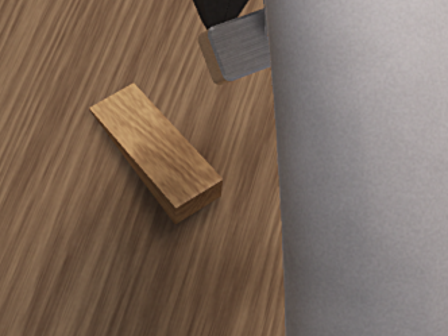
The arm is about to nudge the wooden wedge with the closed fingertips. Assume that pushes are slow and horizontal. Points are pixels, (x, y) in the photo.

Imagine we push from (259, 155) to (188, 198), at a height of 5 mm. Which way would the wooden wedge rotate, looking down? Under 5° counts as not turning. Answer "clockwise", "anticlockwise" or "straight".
clockwise
